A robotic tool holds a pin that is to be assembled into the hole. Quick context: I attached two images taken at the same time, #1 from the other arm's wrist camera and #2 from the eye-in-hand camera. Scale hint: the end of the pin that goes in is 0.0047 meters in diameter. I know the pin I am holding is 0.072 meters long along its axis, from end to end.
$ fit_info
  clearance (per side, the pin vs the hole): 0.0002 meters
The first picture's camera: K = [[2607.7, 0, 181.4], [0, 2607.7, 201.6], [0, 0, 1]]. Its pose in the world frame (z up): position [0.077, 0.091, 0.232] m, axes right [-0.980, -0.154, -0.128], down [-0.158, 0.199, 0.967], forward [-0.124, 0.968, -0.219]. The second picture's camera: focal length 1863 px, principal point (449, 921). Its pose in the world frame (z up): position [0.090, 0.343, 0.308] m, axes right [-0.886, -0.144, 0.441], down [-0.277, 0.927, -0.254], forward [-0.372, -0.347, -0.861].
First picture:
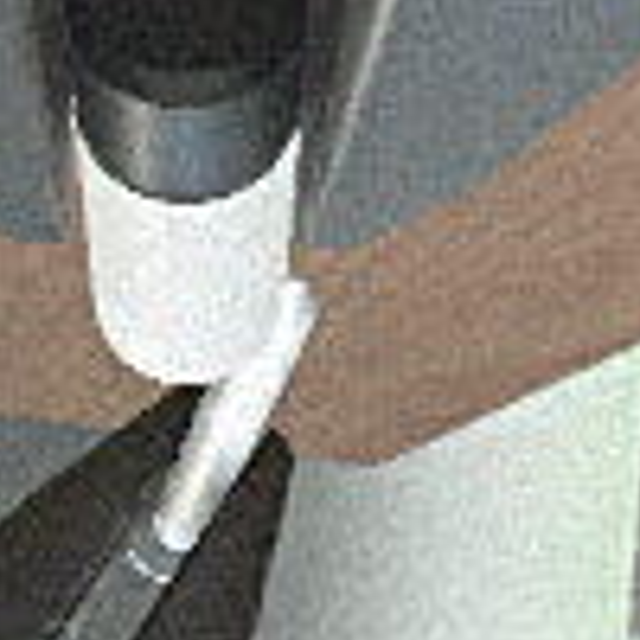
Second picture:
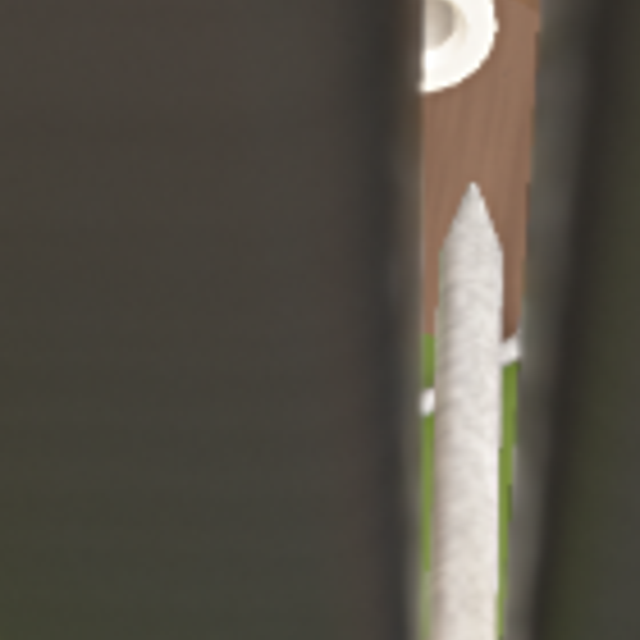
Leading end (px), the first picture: (294, 275)
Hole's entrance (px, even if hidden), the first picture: (189, 293)
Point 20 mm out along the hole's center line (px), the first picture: (191, 404)
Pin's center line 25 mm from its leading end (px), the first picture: (245, 383)
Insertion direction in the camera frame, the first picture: [-0.01, -0.38, -0.92]
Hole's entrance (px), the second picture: (423, 32)
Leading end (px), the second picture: (472, 186)
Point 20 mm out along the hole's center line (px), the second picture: (449, 234)
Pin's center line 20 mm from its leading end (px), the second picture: (467, 393)
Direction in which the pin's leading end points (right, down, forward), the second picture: [0.02, -0.91, 0.42]
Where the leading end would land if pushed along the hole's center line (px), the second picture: (461, 105)
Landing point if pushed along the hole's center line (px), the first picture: (299, 222)
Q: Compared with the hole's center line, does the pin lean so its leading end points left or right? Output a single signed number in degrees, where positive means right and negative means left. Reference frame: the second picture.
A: 7
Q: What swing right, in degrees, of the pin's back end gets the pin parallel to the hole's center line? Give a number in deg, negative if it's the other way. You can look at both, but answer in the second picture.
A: 7
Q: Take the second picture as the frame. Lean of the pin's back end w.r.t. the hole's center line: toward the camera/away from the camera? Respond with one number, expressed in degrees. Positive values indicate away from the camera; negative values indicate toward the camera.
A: -1
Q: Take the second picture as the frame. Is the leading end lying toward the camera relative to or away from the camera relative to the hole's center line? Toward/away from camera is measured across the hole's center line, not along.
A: Away
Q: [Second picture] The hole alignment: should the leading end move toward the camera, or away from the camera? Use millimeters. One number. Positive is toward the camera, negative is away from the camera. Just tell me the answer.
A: 7.3
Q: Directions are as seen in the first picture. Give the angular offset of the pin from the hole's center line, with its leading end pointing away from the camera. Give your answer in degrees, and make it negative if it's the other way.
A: -3
